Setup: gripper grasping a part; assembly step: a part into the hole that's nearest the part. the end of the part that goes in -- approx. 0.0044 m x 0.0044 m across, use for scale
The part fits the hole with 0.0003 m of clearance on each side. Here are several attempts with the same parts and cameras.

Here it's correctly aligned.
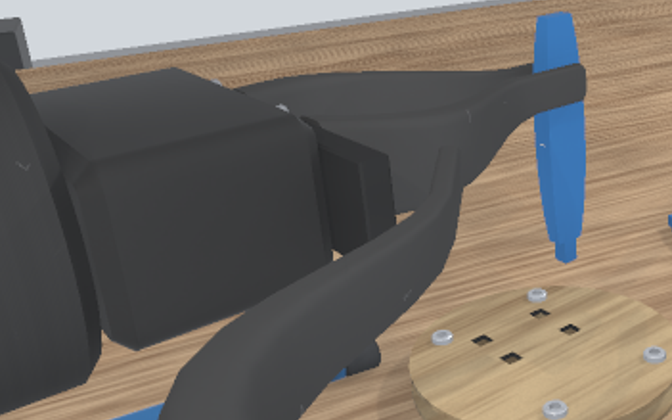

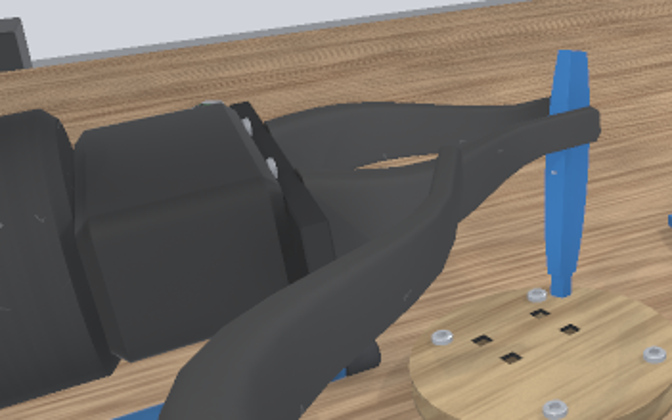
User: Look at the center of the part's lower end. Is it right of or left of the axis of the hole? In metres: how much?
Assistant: left, 0.0022 m

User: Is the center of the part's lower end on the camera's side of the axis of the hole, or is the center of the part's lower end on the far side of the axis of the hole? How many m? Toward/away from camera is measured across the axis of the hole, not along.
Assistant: camera's side, 0.0016 m
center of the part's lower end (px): (560, 295)
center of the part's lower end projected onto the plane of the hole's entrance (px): (562, 332)
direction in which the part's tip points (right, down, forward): [-0.04, 0.99, 0.10]

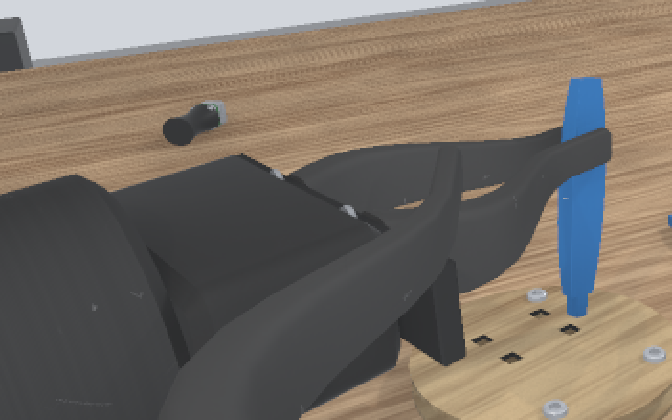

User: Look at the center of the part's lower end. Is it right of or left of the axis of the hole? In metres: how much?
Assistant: right, 0.0023 m

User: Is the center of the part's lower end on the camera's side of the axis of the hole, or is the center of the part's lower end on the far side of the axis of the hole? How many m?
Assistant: far side, 0.0028 m
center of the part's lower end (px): (576, 315)
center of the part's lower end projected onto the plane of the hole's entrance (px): (577, 324)
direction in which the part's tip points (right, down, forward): [-0.03, 0.98, 0.19]

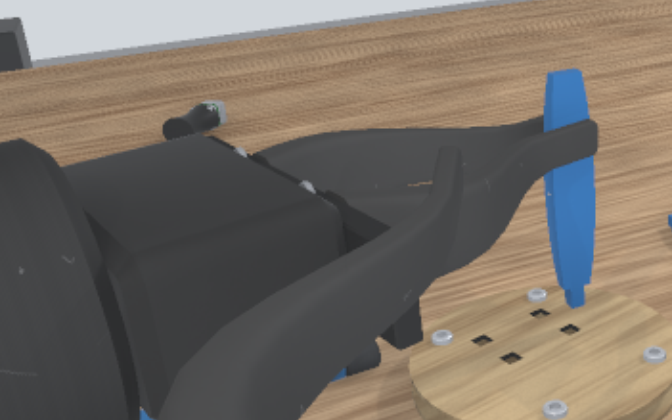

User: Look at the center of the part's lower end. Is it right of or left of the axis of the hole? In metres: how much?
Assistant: right, 0.0020 m

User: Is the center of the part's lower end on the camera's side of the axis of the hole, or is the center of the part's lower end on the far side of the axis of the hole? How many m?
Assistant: far side, 0.0026 m
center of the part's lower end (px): (575, 304)
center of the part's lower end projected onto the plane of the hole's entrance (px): (576, 324)
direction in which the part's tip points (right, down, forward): [0.06, 0.94, 0.33]

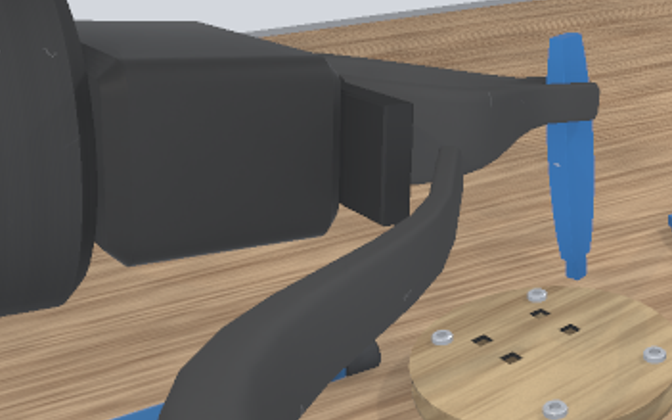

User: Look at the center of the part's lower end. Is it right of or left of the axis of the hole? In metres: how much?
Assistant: right, 0.0028 m

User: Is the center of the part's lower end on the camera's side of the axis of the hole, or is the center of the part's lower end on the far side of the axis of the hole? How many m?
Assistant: far side, 0.0004 m
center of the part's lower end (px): (576, 276)
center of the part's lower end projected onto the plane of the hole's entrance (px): (579, 328)
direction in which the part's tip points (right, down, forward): [0.06, 0.94, 0.33]

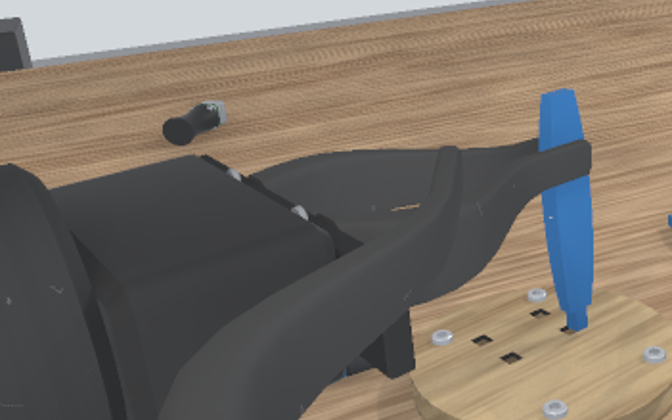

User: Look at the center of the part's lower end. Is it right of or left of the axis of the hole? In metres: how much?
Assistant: right, 0.0024 m

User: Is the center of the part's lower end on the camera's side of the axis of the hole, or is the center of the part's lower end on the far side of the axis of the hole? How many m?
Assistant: camera's side, 0.0025 m
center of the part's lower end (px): (577, 327)
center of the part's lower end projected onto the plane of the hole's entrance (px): (578, 333)
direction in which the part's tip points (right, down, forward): [0.09, 0.95, 0.29]

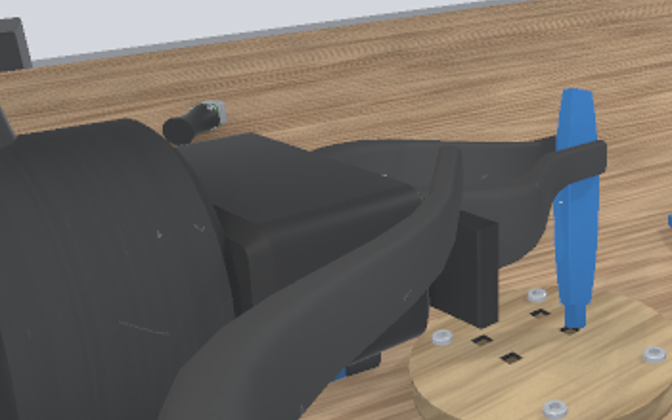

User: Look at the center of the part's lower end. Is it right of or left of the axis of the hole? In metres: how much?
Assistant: right, 0.0016 m

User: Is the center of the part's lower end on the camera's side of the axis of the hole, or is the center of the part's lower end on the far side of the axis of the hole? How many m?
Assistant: camera's side, 0.0020 m
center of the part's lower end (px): (575, 327)
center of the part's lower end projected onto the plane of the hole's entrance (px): (575, 332)
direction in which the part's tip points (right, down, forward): [-0.02, 0.99, -0.11]

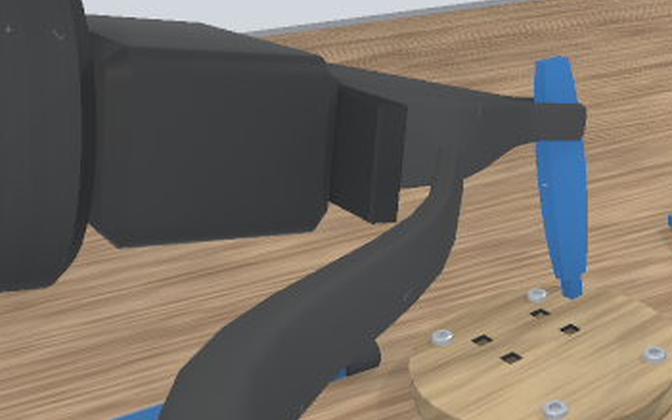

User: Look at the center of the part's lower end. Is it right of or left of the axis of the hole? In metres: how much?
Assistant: right, 0.0013 m

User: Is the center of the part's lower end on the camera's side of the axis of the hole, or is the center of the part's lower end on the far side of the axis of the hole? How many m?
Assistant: far side, 0.0019 m
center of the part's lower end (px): (572, 295)
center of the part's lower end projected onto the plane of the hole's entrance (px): (573, 326)
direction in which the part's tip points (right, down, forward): [0.09, 0.95, 0.29]
